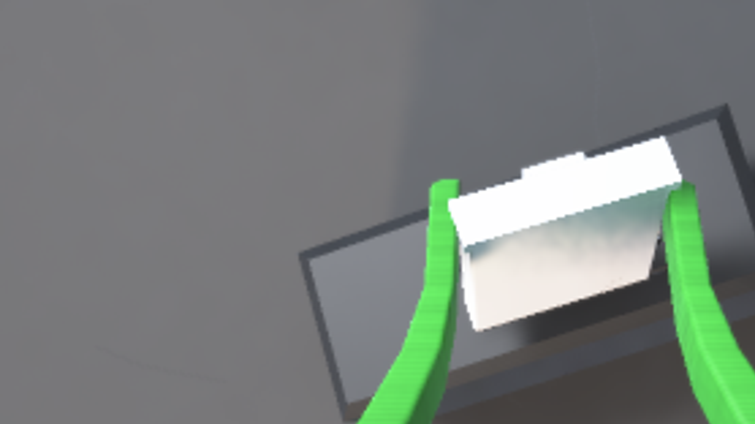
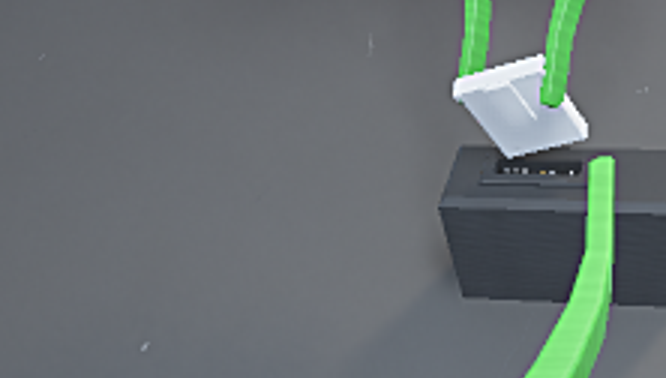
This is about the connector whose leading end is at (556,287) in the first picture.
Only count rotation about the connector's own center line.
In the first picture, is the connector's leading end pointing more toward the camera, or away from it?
Away

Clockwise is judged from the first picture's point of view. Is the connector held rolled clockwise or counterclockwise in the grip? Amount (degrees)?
18.3° counterclockwise

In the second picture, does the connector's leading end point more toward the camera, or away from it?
Away

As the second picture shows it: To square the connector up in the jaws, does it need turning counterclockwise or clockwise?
Clockwise

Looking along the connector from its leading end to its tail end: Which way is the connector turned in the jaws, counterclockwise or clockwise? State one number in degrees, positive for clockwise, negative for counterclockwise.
18.3

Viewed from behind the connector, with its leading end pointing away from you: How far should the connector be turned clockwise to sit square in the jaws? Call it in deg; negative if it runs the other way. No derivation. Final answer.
18.3
